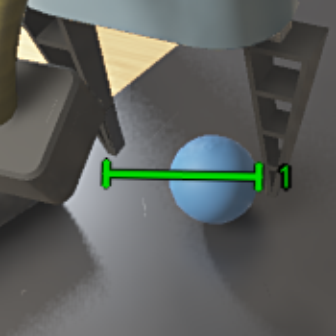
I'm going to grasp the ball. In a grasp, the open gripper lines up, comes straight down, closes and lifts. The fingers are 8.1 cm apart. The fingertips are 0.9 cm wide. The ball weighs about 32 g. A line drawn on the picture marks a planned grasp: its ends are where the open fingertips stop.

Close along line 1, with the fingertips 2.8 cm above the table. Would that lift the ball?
Yes.
